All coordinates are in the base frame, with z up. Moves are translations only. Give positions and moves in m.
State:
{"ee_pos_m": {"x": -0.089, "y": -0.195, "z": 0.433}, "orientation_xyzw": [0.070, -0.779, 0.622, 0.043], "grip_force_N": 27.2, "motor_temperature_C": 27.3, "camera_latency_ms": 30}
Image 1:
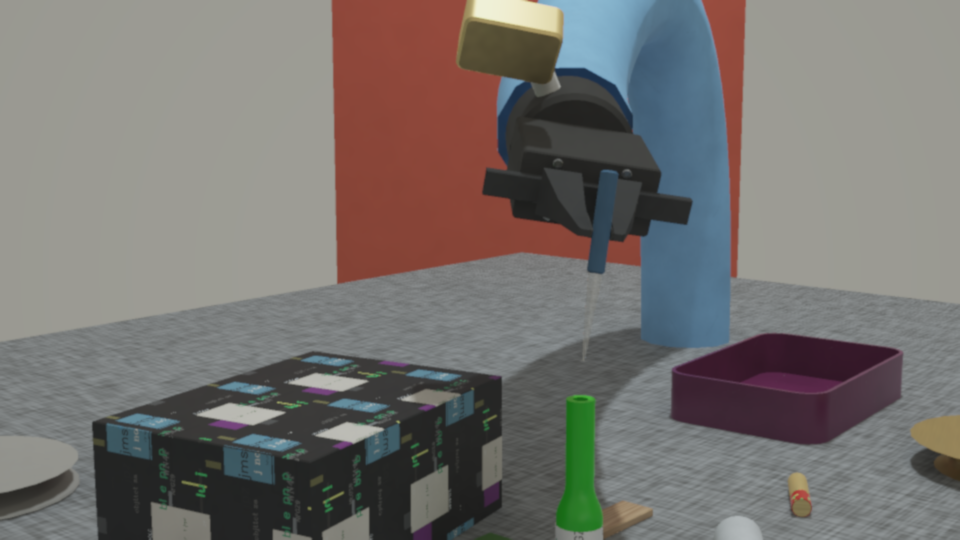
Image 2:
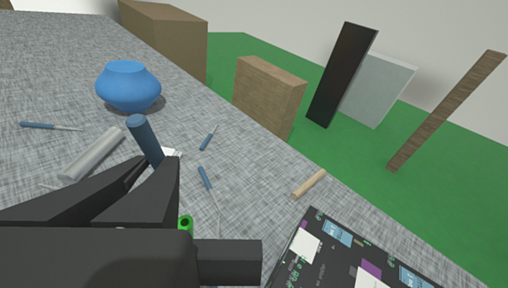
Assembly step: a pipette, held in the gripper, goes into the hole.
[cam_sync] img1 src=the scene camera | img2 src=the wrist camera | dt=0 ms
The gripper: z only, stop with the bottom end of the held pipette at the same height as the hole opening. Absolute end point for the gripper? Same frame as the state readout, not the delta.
{"x": -0.089, "y": -0.195, "z": 0.415}
